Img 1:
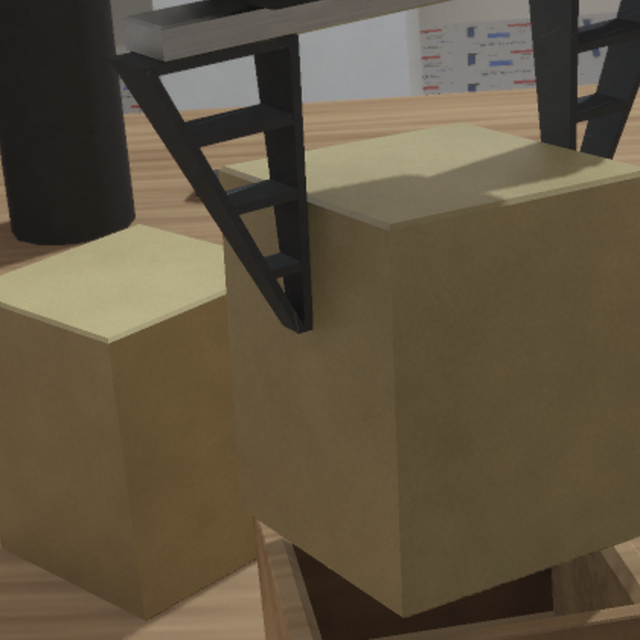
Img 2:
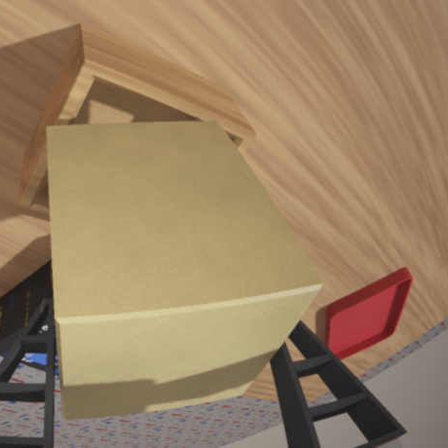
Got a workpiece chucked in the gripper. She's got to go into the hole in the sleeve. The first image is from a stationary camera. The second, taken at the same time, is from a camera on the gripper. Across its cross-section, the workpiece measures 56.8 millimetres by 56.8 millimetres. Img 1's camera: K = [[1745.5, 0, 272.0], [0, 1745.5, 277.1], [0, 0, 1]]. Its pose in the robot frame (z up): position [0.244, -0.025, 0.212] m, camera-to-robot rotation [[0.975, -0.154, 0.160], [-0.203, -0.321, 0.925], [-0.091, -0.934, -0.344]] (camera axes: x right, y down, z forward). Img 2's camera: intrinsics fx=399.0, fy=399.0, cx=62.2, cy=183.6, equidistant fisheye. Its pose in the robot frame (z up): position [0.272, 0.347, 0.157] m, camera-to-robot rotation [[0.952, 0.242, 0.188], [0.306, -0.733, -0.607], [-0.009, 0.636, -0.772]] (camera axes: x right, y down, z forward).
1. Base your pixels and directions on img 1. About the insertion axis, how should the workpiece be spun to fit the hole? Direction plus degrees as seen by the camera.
CW 23.0°
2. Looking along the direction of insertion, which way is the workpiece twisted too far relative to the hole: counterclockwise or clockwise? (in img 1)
counterclockwise
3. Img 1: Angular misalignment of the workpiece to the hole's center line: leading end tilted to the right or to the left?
left
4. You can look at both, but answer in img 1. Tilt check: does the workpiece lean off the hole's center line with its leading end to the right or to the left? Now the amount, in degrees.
2.0° left
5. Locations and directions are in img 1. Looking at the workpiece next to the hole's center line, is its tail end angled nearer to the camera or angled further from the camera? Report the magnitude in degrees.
3.5° further
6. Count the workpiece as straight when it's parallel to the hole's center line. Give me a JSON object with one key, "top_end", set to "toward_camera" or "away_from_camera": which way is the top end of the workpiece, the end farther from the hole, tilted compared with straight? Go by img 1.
{"top_end": "away_from_camera"}
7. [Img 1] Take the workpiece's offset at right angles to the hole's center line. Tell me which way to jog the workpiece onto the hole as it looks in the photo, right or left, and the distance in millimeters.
Right, 1 millimeter
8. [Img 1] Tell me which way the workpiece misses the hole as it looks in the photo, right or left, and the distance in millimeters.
Left, 1 millimeter
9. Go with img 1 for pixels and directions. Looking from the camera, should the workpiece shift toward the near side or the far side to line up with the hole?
Far side
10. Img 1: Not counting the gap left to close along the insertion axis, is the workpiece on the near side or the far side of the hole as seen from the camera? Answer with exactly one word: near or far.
near
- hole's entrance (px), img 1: (446, 546)
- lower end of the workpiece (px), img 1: (439, 523)
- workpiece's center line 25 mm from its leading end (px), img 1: (436, 402)
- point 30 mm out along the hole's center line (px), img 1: (437, 407)
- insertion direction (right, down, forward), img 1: [0.09, 0.93, 0.34]
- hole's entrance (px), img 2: (133, 175)
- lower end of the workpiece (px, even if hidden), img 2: (128, 190)
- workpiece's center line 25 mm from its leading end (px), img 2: (143, 240)
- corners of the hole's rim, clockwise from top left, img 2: (94, 81), (237, 141), (159, 243), (34, 207)
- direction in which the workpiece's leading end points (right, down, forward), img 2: [-0.05, -0.61, 0.79]
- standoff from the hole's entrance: 7 mm
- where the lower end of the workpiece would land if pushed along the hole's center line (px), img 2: (126, 179)
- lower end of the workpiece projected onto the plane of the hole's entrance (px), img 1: (441, 553)
